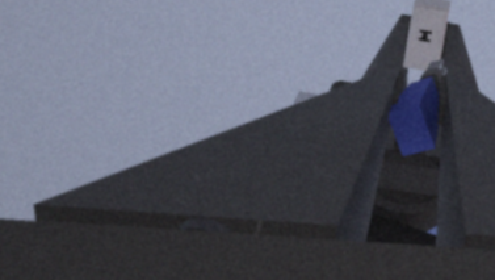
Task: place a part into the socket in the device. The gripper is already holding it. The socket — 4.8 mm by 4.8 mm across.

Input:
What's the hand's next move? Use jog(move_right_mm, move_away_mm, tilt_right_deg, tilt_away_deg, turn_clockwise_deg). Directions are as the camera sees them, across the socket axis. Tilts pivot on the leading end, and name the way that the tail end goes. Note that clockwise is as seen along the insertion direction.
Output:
jog(-7.7, -1.9, 5, 0, 28)
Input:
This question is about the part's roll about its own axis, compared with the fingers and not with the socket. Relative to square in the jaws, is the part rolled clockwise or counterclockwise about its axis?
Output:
counterclockwise
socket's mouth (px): [424, 36]
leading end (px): [438, 66]
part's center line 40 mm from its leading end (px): [414, 123]
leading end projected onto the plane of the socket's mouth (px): [442, 45]
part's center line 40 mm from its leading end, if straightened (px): [427, 125]
